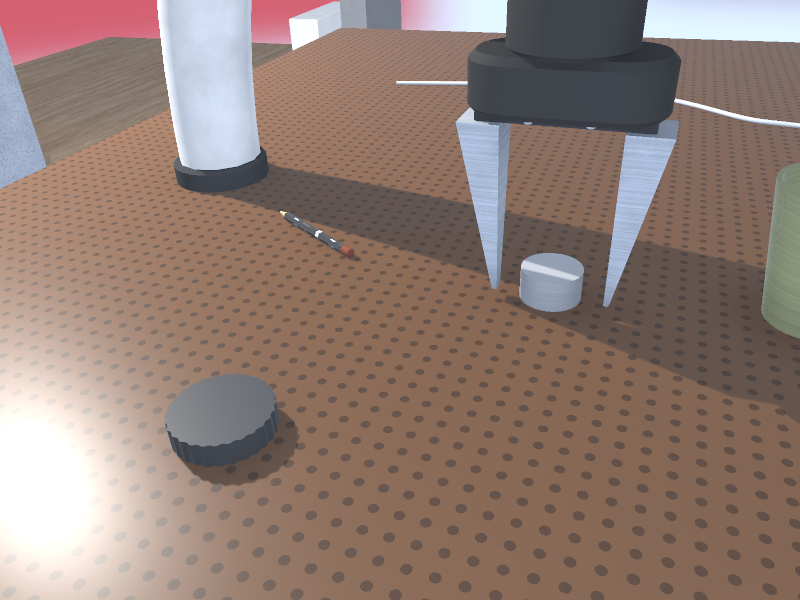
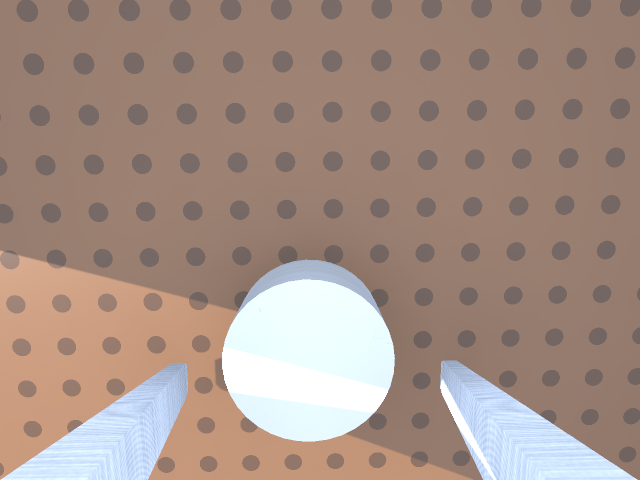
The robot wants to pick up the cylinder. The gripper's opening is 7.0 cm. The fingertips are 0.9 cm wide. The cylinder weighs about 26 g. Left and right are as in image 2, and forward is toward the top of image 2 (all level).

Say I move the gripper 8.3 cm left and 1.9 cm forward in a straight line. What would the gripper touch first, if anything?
The cylinder
